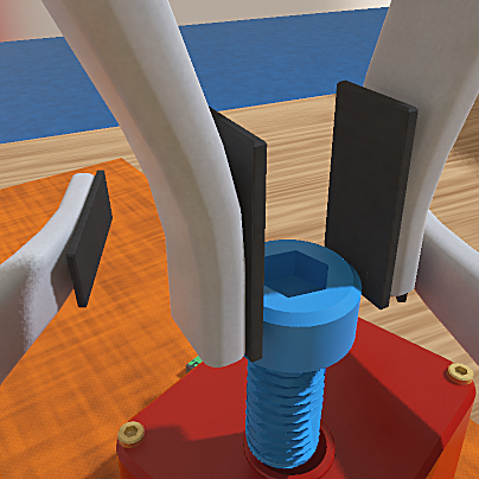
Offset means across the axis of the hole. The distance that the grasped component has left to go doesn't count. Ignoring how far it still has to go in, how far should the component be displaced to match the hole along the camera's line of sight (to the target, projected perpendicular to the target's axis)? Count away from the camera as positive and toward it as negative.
+3 mm
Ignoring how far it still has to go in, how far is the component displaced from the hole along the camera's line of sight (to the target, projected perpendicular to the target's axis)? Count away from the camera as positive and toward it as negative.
-3 mm
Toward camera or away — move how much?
3 mm away from the camera.
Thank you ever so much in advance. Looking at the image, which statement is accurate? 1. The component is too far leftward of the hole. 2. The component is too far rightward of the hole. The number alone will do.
1
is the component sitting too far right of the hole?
no
